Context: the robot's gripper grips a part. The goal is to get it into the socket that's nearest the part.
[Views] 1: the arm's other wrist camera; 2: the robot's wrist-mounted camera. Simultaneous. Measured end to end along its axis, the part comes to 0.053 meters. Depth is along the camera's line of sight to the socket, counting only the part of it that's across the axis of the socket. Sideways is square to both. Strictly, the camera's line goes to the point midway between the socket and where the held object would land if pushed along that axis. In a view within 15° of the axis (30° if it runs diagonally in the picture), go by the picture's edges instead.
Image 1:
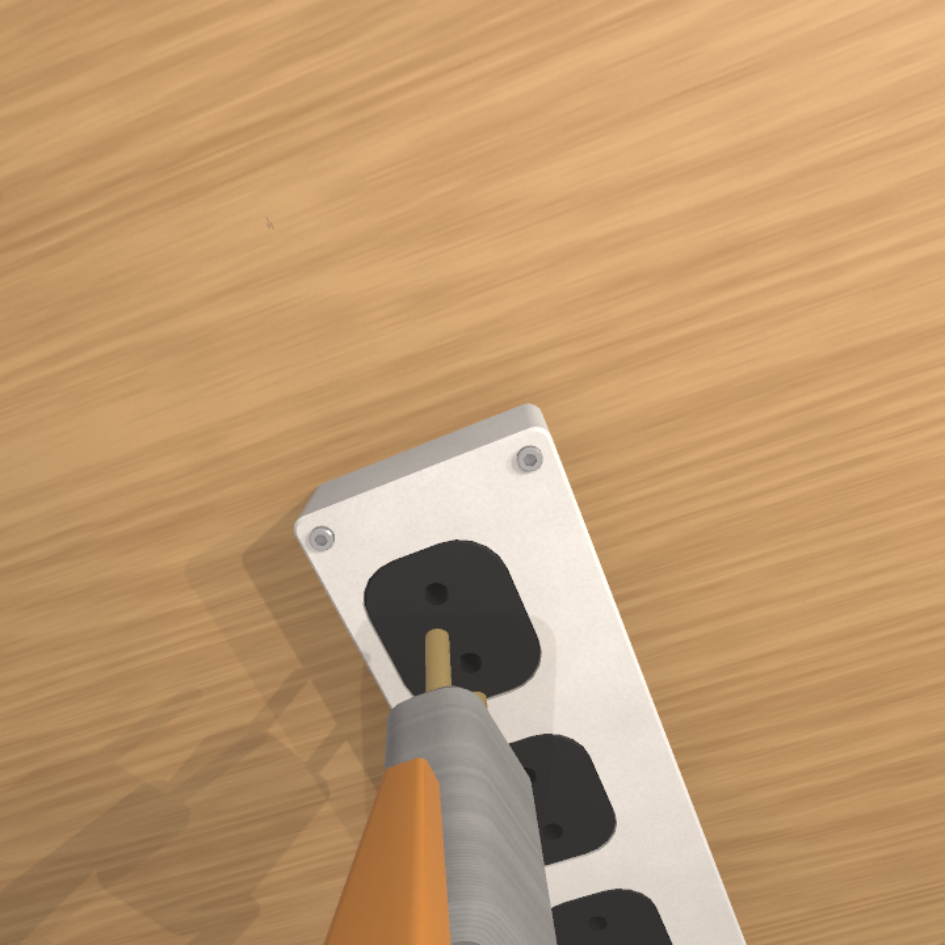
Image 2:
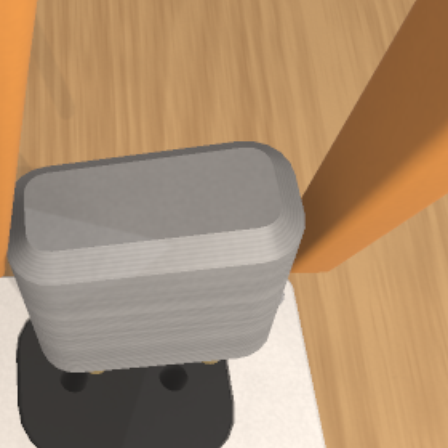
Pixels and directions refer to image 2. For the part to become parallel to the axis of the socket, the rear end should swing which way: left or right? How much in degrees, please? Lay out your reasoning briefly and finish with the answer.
Tip at (151,357)
50 mm back along its center line: (148,211)
If it were straight, that would be at (241,209)
The difference has a component of 79.6 px left
At about 8.92 px/mm, that's 79.6 / 8.92 = 8.9 mm
Its rear end leans asin(8.9 / 50) = 10° that way, so its tip points right
Final answer: right, 10°
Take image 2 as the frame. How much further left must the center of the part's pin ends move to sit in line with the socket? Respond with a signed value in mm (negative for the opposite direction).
2.5
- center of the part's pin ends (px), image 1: (457,667)
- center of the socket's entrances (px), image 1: (453,629)
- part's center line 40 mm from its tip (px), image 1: (471,886)
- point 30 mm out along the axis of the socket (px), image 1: (449,725)
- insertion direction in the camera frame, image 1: [0.00, -0.34, 0.94]
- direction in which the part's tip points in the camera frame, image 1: [-0.07, -0.51, 0.85]
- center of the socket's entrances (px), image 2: (123,377)
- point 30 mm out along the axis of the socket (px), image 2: (156,317)
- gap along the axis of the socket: 16.6 mm
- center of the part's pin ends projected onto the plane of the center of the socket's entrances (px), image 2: (133,387)
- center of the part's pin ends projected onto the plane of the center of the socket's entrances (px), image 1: (458,620)
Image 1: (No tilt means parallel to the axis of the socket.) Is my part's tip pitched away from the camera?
No.
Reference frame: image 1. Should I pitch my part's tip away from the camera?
Yes.
